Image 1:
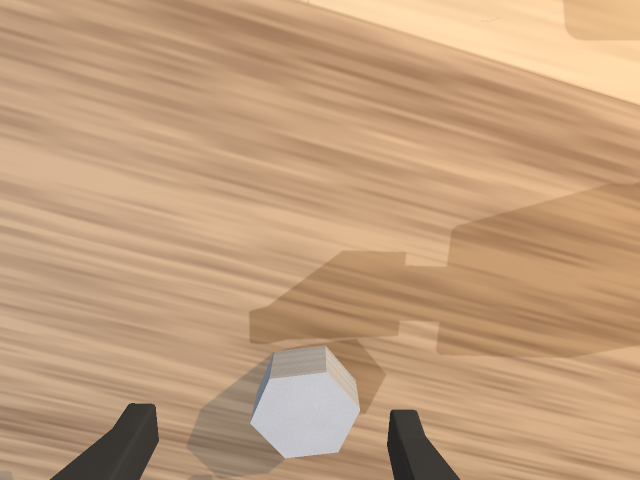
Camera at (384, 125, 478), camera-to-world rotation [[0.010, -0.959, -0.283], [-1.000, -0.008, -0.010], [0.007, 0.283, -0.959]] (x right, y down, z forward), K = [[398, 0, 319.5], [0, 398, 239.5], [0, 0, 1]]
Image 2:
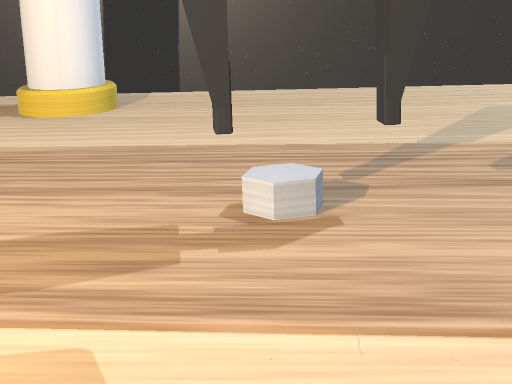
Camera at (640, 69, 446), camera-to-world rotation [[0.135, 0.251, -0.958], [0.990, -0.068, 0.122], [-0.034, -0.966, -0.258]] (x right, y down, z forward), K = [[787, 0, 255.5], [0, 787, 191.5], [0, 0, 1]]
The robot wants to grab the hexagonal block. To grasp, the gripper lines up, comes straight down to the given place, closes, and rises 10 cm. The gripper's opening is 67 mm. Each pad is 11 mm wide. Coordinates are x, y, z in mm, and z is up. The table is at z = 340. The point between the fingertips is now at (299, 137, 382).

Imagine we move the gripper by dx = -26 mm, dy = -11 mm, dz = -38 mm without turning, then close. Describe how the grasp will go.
It's held firmly, and lifts cleanly.

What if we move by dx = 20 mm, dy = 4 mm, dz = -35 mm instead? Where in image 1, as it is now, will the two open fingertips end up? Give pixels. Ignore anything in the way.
(179, 305) and (364, 310)
